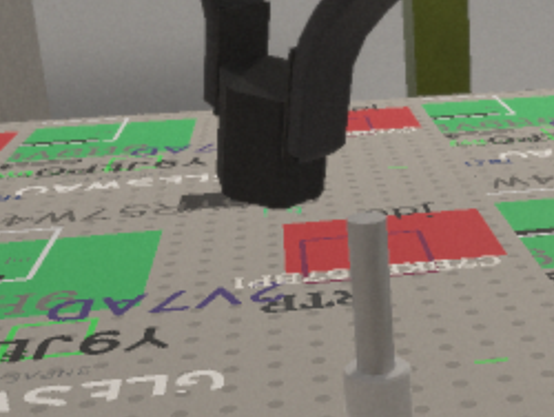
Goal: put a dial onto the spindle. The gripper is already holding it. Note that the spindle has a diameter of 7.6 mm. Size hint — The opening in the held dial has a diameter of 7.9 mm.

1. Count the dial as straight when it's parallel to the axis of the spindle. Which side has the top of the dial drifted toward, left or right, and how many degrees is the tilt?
Right, 9°
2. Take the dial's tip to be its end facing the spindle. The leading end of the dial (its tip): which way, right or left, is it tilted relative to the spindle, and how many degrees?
Left, 9°
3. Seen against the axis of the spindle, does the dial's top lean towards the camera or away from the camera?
towards
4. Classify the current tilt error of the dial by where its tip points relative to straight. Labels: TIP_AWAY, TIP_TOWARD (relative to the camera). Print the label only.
TIP_AWAY
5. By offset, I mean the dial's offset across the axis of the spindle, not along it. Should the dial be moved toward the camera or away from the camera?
toward the camera
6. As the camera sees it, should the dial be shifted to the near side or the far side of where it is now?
the near side
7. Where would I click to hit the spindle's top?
[366, 217]
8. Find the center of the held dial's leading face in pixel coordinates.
[270, 183]
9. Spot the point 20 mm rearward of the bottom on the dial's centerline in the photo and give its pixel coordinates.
[276, 92]
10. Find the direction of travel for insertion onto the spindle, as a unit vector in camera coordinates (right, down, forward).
[0.03, 0.94, 0.33]
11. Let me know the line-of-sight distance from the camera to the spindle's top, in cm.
20.1 cm
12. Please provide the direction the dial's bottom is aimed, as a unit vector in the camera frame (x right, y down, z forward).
[-0.16, 0.85, 0.51]
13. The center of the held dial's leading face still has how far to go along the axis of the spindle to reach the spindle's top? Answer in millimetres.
3.0 mm
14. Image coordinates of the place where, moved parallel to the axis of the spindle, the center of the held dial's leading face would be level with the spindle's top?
[271, 197]
